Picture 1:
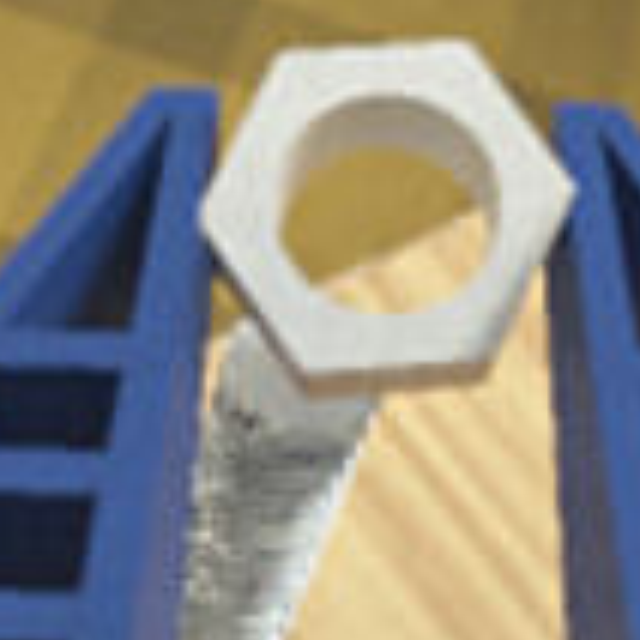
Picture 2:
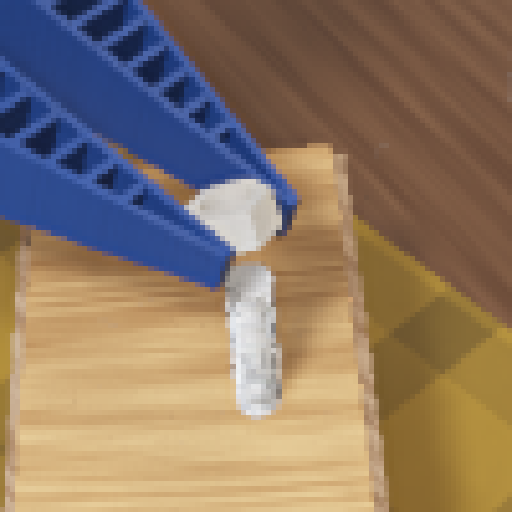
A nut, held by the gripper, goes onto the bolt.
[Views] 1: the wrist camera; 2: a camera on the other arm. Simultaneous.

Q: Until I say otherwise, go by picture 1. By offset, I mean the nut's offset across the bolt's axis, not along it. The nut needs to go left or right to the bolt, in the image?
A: Left
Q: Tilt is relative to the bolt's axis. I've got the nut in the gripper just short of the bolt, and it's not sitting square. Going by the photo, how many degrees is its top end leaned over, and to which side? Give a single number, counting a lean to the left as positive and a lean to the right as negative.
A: 4°
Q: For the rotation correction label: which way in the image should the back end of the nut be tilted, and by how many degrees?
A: Right, 4°
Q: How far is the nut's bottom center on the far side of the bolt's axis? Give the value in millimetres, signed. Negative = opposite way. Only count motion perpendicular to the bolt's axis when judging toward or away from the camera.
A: -0.2
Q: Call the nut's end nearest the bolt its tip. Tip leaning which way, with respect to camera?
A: Away from the camera.
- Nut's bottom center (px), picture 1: (382, 246)
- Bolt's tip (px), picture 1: (306, 364)
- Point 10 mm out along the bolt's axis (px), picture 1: (349, 238)
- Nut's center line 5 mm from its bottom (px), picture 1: (386, 215)
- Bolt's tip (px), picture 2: (249, 278)
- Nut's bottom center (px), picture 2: (237, 237)
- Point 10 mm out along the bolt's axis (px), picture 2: (245, 236)
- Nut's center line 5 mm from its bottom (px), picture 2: (229, 209)
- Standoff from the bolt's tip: 10.5 mm
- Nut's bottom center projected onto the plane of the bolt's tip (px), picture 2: (241, 282)
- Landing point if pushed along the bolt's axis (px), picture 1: (334, 378)
